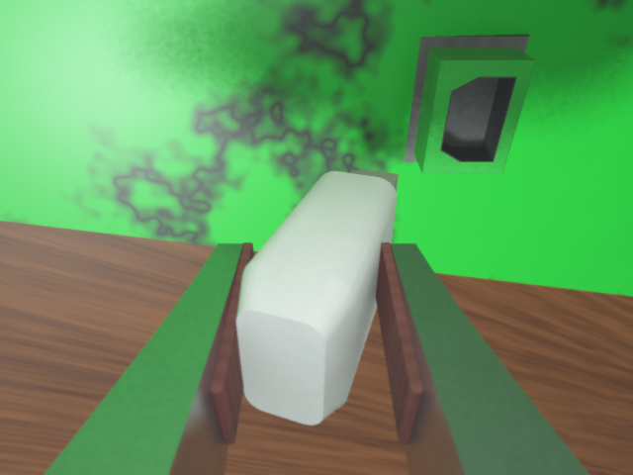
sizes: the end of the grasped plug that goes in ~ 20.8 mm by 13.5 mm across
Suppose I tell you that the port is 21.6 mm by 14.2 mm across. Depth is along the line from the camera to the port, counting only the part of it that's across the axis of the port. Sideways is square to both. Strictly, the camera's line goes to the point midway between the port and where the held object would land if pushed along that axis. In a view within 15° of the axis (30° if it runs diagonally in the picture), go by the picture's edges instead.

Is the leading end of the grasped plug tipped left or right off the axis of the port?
Right
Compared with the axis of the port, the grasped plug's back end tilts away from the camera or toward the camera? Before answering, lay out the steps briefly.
Leading end at x=363, y=212
30 mm back along its center line: x=322, y=290
If it were straight, that would be at x=379, y=309
The difference has a component of 31.6 px toward the camera
At about 4.53 px/mm, that's 31.6 / 4.53 = 7.0 mm
Its back end leans asin(7.0 / 30) = 13° that way, so its leading end points away from the camera
Answer: Toward
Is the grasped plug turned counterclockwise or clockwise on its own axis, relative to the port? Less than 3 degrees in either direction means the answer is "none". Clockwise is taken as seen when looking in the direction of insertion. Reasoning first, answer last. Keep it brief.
Across its leading end, its midline runs from x=335, y=207 to x=393, y=217
Matched to the port, that would run from x=335, y=207 to x=393, y=217
So it's rolled about 0°
Answer: none
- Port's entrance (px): x=475, y=122
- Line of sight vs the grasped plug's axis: 30 degrees
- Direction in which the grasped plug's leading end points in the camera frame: [0.32, -0.49, 0.81]
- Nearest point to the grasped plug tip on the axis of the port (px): x=507, y=161
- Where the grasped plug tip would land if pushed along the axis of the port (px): x=356, y=167
